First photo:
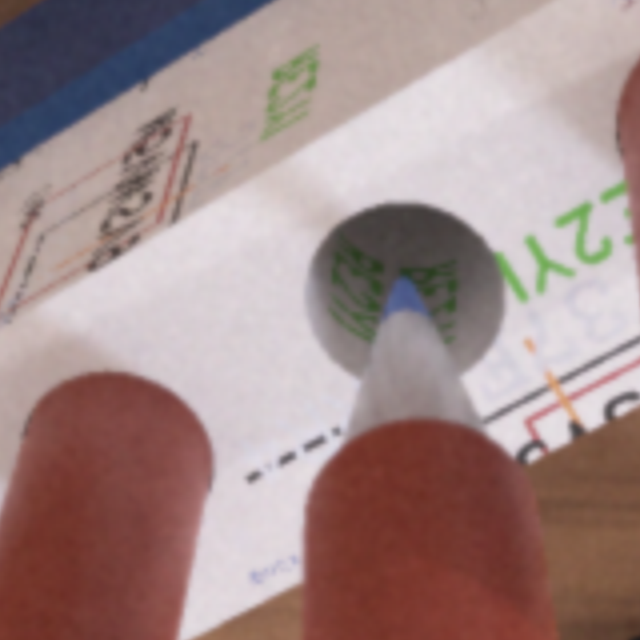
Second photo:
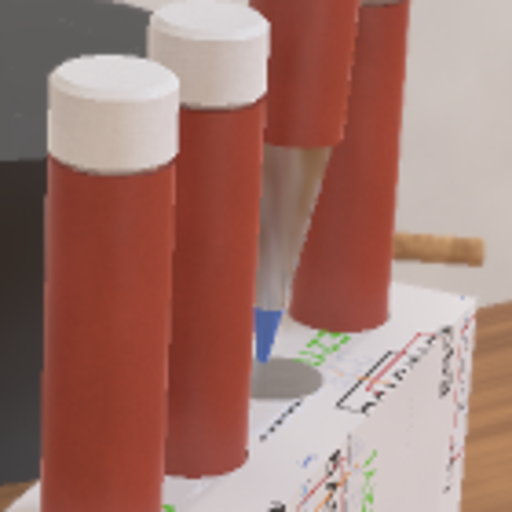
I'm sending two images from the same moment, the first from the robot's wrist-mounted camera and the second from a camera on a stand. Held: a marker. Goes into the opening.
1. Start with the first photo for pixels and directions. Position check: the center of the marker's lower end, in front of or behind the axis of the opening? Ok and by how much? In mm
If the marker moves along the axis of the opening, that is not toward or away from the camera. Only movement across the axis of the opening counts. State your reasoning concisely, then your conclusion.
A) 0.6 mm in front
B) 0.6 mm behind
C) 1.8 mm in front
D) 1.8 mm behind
The first photo: leading end at (403, 287), opening at (405, 299)
The second photo: leading end at (262, 361), opening at (269, 378)
Let g be the gap along the axis, d the offset away from the first photo's camera, and s the offset to the right in the first photo
s ≈ -0.2 mm
In the first photo it looks -0.8 mm out along the axis: 0.41 g + 0.91 d = -0.8
In the second photo it looks 2.4 mm out along the axis: 0.91 g - 0.35 d + 0.23 s = 2.4
Solving: g = 2.0 mm, d = -1.8 mm
Final answer: C
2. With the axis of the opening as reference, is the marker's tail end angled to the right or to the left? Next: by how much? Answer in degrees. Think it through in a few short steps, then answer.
Leading end at (403, 287)
30 mm back along its center line: (418, 486)
If it were straight, that would be at (390, 480)
The difference has a component of 28.4 px to the right
At about 15.34 px/mm, that's 28.4 / 15.34 = 1.9 mm
Its tail end leans asin(1.9 / 30) = 4° that way, so its leading end points to the left
Final answer: 4° right
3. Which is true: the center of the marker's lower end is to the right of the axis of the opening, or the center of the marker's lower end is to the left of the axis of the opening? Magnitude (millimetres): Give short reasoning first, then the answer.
Leading end at (403, 287), opening at (405, 299)
Gap along the axis ≈ 2.0 mm
Pushed straight in, it lands at (404, 276)
Its miss has a component of 2.7 px to the left
Scale that way ≈ 13.1 px/mm
Offset = 2.7 / 13.1 = 0.2 mm
Final answer: 0.2 mm left
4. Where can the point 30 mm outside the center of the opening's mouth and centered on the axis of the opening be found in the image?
(392, 490)
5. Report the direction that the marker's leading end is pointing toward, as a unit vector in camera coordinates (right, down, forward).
[-0.06, -0.63, 0.78]
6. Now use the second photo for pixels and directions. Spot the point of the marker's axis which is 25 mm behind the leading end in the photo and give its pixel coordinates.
(281, 197)
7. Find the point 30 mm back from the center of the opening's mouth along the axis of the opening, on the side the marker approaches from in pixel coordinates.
(280, 181)
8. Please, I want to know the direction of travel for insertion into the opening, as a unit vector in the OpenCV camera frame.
[-0.09, 0.93, 0.36]
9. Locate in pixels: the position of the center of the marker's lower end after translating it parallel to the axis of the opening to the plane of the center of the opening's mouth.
(261, 373)
